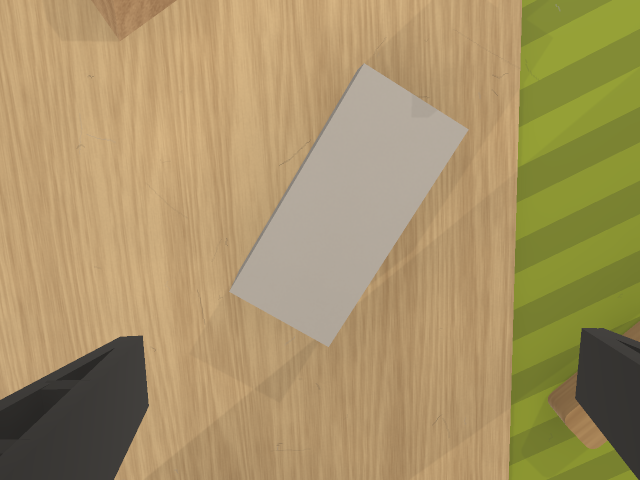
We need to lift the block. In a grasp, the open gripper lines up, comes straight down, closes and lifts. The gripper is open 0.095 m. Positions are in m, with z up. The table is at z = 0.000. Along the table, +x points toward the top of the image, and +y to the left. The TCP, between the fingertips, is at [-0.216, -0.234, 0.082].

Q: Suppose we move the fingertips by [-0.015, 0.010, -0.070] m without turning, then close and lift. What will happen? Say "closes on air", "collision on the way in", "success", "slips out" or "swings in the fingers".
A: slips out

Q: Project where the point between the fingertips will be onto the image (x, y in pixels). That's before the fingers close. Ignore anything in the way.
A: [315, 318]

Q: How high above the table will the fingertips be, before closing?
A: 0.012 m
